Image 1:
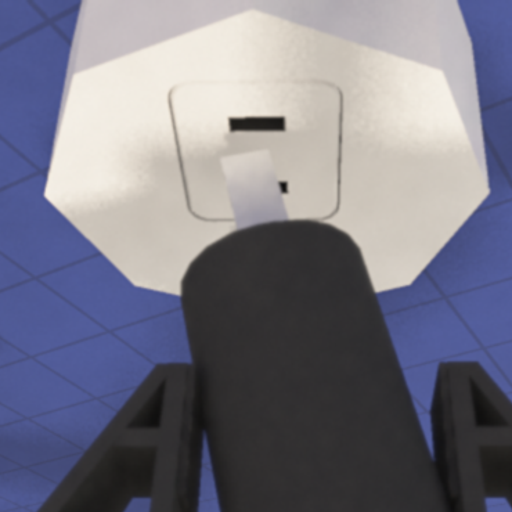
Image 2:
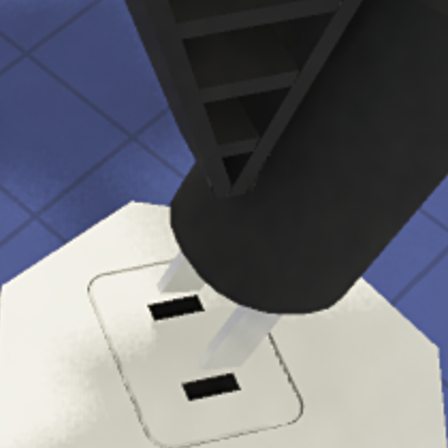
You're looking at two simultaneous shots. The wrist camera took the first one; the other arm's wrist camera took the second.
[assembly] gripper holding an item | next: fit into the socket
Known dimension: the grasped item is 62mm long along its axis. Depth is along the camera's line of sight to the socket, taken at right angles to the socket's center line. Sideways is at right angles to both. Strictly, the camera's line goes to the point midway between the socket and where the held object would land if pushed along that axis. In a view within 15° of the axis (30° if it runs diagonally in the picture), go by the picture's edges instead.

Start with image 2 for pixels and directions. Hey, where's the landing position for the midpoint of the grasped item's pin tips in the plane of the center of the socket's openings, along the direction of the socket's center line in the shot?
(184, 349)

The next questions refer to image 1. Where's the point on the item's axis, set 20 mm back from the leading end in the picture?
(277, 303)

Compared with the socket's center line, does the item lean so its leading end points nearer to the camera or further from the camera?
further

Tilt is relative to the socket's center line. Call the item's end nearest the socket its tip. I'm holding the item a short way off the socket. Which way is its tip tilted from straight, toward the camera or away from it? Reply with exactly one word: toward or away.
away

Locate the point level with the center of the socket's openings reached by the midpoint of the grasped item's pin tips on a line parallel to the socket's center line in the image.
(249, 157)

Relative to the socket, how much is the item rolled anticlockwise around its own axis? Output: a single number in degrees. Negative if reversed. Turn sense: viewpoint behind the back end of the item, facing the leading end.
0

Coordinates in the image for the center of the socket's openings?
(259, 157)

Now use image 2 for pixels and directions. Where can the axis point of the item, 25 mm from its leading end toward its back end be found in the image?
(291, 198)

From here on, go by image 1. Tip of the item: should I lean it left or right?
Right.

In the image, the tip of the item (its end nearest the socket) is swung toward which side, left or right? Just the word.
left

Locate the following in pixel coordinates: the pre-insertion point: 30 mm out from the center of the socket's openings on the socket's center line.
(252, 342)

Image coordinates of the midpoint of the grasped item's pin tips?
(248, 191)

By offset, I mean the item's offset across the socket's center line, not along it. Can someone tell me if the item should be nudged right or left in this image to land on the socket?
It should be nudged right.

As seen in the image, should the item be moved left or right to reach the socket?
Right

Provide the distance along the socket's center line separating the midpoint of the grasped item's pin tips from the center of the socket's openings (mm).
6.0

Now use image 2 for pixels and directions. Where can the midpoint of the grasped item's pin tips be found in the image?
(196, 327)

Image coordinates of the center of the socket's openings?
(193, 346)

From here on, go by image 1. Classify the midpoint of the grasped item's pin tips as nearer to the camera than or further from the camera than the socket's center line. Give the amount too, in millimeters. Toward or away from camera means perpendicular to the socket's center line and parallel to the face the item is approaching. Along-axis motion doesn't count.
0.2 mm further

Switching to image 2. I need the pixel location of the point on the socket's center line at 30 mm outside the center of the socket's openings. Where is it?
(266, 221)
